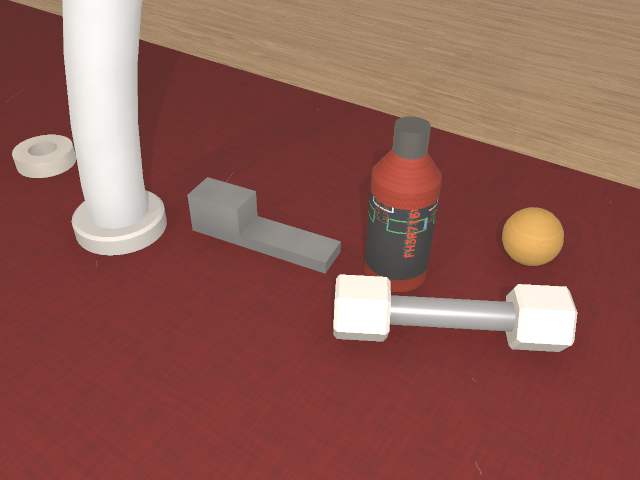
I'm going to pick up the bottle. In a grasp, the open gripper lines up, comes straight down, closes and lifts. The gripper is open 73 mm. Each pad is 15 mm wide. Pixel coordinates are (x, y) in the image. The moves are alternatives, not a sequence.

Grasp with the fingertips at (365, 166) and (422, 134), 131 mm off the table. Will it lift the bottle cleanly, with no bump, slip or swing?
Yes

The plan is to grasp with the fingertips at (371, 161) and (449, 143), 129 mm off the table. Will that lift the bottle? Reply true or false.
true

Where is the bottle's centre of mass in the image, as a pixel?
(401, 216)

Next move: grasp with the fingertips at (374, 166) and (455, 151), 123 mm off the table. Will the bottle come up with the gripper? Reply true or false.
true

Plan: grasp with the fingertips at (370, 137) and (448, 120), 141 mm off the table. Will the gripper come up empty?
Yes

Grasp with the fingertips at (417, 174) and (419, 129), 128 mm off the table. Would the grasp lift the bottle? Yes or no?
Yes

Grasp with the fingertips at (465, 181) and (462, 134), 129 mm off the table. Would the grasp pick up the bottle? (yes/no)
no

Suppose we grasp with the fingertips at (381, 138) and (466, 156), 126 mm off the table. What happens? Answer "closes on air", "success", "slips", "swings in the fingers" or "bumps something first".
slips

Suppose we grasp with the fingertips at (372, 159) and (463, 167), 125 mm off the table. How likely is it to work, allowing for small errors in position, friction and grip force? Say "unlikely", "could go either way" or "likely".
could go either way

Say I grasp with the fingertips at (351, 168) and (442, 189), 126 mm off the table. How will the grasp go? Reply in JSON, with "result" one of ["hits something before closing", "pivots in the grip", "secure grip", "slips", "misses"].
{"result": "misses"}

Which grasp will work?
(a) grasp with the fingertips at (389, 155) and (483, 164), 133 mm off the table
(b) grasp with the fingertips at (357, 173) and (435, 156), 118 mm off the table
(b)

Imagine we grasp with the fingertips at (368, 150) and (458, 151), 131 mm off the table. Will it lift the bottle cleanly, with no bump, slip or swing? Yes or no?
Yes
